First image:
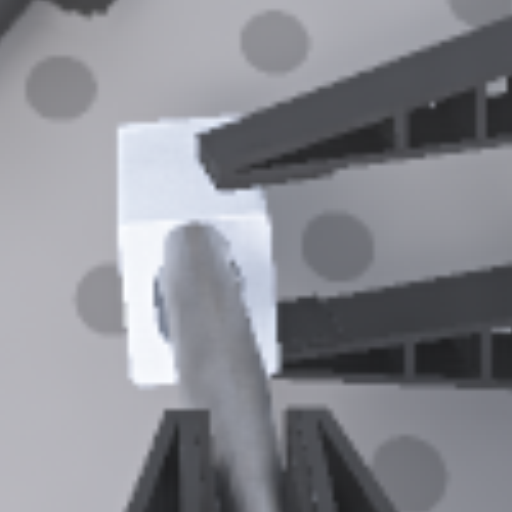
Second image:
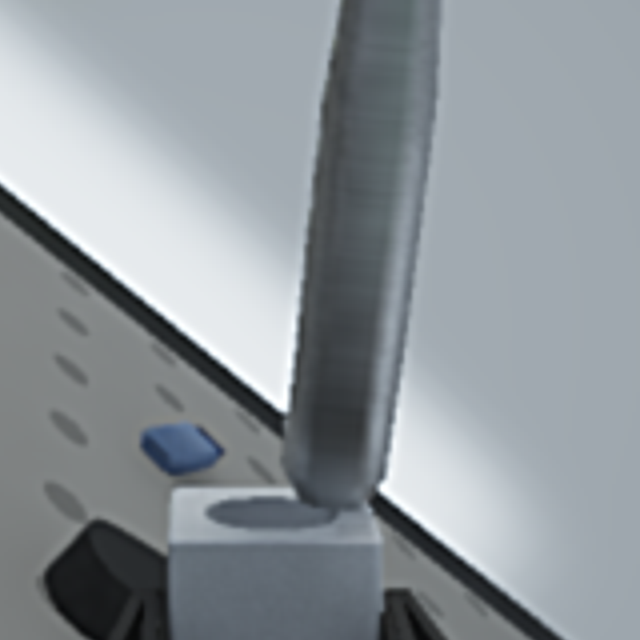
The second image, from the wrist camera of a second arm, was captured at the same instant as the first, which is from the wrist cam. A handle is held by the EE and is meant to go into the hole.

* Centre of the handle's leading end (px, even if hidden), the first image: (192, 258)
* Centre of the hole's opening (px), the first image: (199, 302)
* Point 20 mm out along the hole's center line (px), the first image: (207, 375)
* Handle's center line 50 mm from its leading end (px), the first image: (229, 419)
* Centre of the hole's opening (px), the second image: (271, 512)
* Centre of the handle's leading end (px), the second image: (330, 501)
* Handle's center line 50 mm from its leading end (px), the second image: (382, 77)
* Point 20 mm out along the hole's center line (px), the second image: (272, 347)
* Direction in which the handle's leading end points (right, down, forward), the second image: [-0.09, 0.97, 0.21]
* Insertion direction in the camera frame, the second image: [0.00, 0.99, 0.17]
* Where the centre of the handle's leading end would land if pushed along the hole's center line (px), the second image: (329, 511)
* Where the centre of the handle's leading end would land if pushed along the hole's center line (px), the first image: (192, 254)

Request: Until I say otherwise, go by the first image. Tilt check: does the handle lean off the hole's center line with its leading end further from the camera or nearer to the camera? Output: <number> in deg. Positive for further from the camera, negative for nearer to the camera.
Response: 5

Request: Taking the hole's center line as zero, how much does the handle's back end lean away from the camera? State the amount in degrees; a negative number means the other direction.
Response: -5

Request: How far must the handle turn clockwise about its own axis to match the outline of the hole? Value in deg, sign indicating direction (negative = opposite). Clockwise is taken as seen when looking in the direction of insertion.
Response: -4

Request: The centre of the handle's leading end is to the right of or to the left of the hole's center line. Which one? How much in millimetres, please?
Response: 0 mm

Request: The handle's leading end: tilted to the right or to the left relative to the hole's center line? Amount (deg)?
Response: Left, 2°

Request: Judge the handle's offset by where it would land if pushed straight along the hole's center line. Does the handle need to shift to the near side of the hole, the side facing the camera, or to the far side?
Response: far

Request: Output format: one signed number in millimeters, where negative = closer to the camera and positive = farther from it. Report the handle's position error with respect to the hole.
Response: -7
